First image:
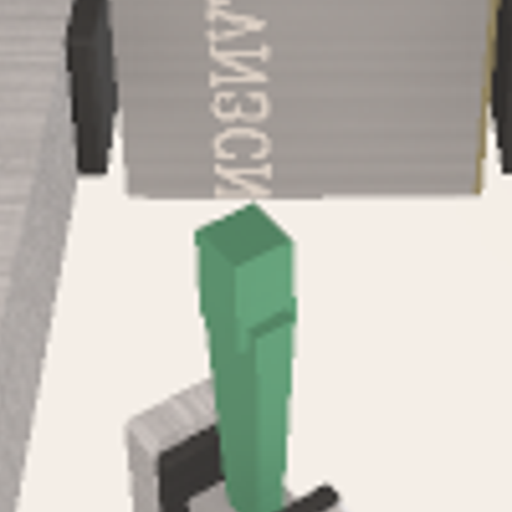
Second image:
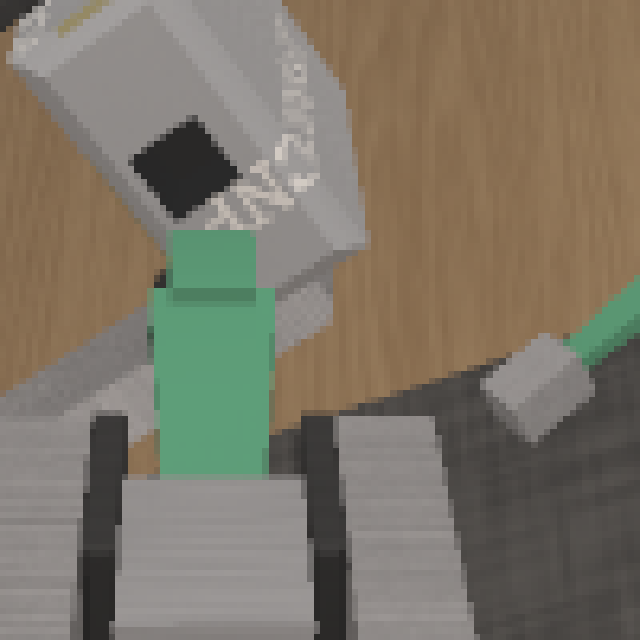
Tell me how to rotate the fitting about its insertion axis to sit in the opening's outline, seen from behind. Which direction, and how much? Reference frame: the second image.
Counterclockwise, 35.7 degrees

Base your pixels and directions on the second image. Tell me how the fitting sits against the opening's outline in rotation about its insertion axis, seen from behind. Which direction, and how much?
Clockwise, 35.7 degrees

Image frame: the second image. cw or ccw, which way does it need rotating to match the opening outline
ccw

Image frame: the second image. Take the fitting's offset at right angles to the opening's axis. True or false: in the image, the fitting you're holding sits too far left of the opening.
False

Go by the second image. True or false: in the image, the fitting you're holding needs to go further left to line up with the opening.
True

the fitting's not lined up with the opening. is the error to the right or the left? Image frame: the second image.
to the right

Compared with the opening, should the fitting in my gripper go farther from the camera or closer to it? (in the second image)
It should go closer to the camera.
